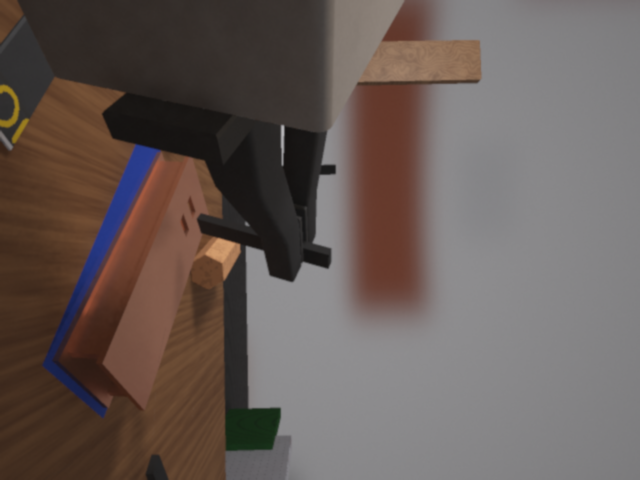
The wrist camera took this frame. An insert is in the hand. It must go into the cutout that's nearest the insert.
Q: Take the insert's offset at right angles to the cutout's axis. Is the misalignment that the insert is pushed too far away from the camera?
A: No
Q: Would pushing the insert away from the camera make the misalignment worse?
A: No
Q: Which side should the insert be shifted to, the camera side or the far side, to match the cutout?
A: The far side, 3.5 mm.
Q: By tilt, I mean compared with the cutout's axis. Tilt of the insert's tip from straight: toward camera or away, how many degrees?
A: Away, 10.5°
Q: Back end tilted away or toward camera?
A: toward
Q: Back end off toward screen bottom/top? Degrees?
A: Toward screen bottom, 11.9°
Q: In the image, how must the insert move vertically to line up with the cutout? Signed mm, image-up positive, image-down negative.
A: -1.2 mm
